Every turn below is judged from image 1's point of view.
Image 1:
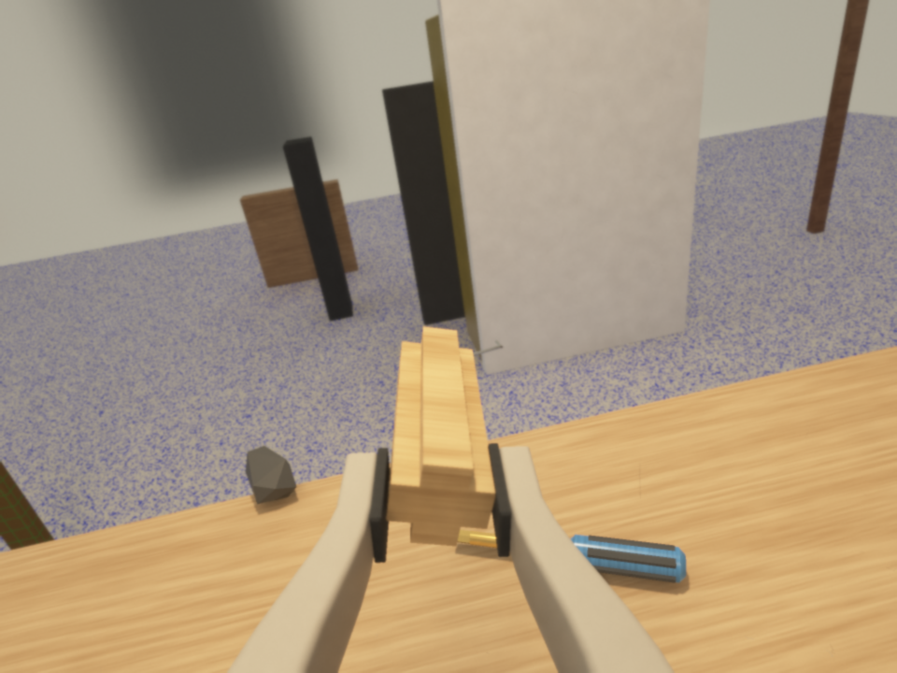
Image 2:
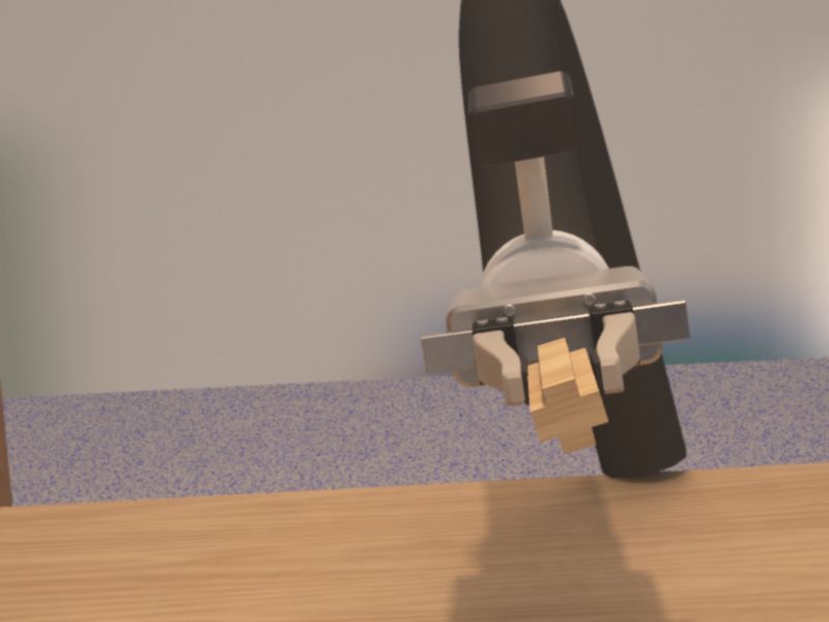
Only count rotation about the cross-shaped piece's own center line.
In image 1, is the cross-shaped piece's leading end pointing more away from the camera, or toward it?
Away

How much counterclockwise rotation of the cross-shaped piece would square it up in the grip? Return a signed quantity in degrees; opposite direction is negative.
10

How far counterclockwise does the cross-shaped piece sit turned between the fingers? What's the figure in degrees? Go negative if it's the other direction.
-10
